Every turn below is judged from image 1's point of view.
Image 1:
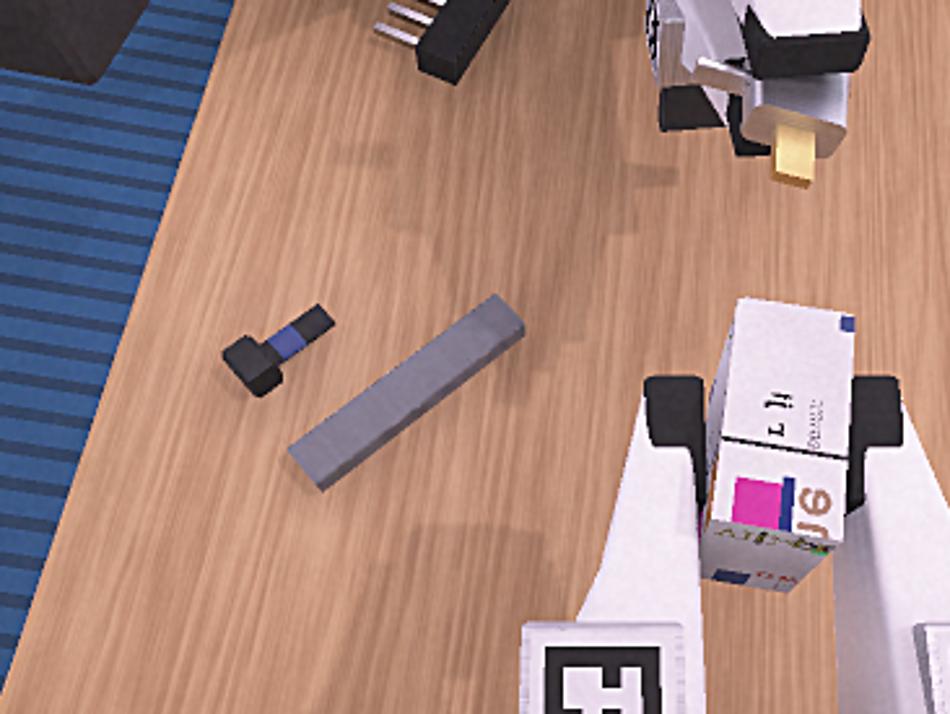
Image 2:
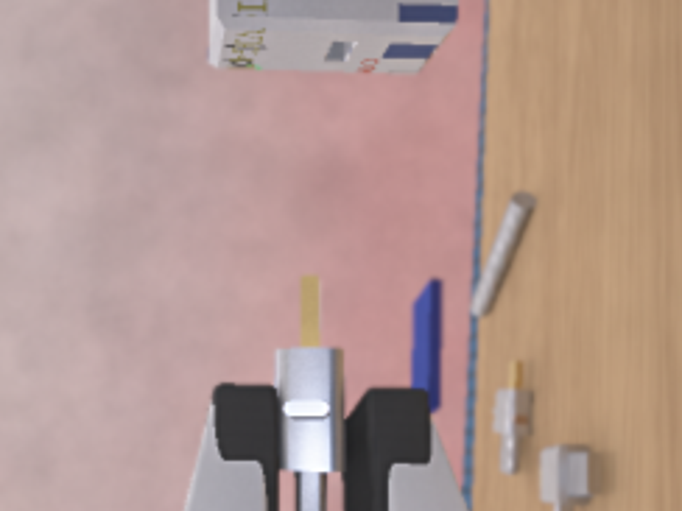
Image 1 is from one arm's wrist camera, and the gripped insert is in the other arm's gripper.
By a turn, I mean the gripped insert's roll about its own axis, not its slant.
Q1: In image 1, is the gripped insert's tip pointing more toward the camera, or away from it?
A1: Toward
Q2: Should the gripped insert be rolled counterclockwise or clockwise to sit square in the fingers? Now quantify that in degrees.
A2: Counterclockwise, 12°
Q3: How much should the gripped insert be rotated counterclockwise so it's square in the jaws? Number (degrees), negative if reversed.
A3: 12
